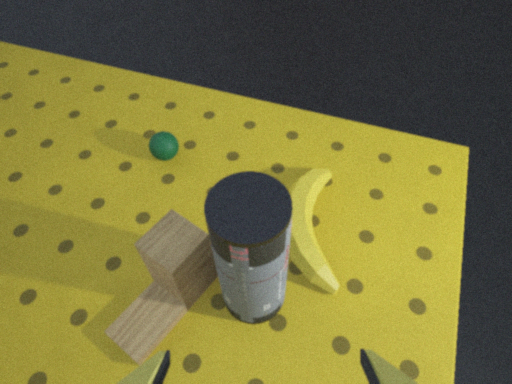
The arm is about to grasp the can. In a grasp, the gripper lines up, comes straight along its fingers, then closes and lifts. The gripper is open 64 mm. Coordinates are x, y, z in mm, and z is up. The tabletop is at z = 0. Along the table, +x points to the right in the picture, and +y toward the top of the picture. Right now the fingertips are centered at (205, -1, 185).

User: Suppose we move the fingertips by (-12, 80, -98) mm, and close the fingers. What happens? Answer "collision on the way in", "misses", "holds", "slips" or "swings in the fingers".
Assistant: slips

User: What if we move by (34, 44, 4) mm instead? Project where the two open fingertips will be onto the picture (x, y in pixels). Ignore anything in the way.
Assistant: (268, 235) and (430, 234)
